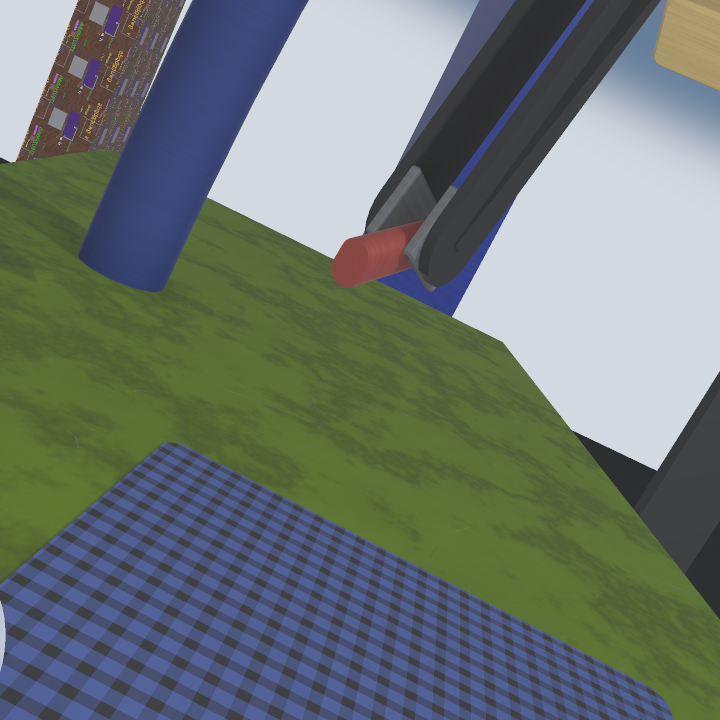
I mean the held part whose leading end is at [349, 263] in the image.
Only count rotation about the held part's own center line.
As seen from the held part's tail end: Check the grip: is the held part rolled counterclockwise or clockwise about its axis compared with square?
counterclockwise

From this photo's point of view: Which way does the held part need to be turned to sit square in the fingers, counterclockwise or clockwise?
counterclockwise

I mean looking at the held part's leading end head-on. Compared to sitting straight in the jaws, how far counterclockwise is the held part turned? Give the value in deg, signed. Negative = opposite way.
-15.0

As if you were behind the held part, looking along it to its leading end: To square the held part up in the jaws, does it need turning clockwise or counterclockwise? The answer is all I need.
clockwise
